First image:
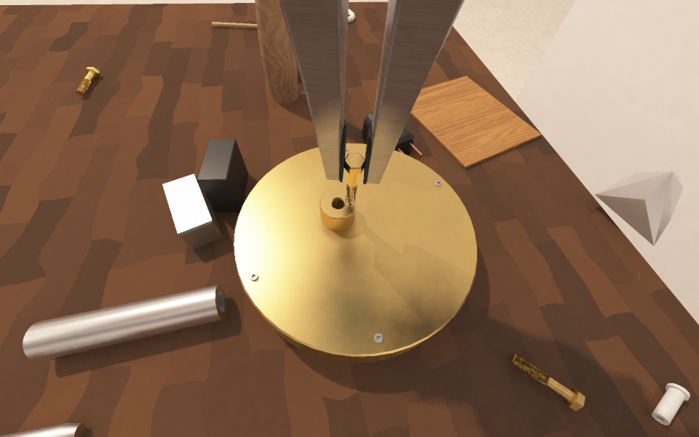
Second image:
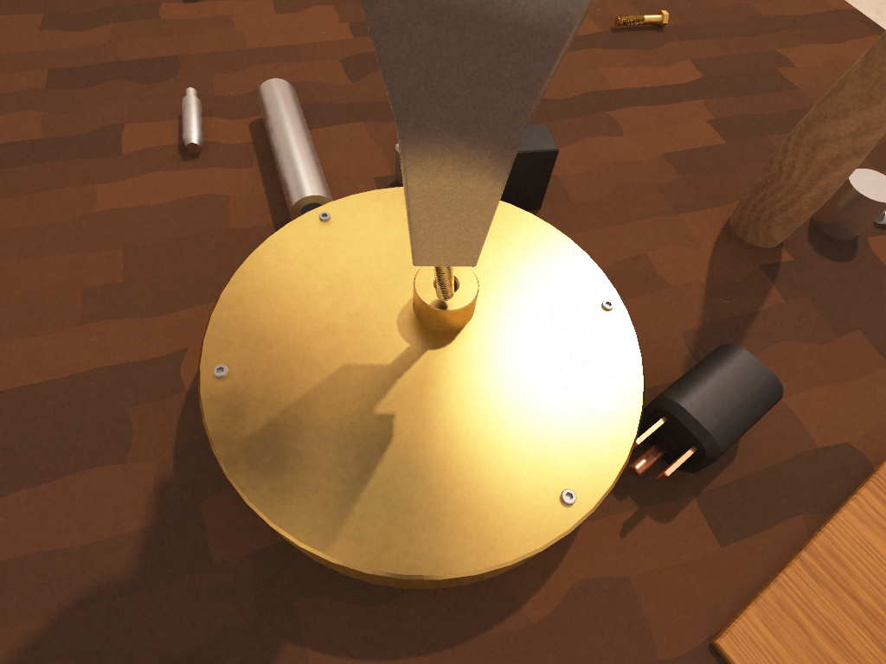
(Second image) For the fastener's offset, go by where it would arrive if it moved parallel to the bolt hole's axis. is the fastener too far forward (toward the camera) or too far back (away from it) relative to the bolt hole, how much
too far forward, 7 mm

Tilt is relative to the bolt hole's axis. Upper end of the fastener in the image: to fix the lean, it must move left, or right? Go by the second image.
right
